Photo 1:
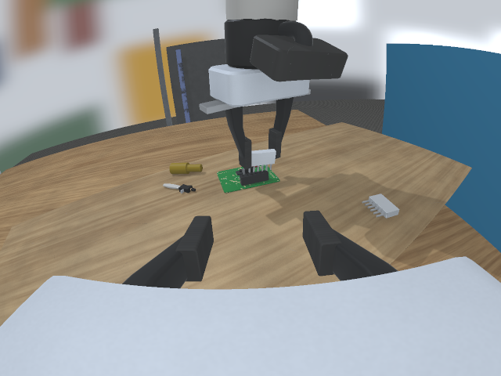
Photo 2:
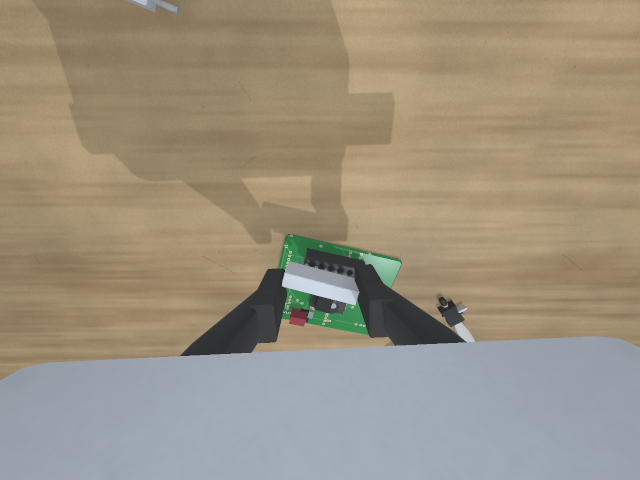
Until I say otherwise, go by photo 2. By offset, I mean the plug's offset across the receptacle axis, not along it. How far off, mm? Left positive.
7.5 mm

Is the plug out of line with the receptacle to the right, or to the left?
left

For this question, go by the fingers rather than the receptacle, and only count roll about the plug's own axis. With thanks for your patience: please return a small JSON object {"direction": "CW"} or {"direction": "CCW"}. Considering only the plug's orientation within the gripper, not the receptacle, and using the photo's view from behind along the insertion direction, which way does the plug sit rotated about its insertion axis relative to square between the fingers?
{"direction": "CW"}

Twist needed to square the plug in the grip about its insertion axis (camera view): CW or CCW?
CCW

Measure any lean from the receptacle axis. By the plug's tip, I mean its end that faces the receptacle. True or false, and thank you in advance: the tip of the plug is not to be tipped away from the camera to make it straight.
True

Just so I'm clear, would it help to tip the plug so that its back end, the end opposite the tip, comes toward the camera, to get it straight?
No

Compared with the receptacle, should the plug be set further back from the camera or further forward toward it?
Further back

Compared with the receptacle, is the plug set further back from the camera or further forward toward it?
Further forward
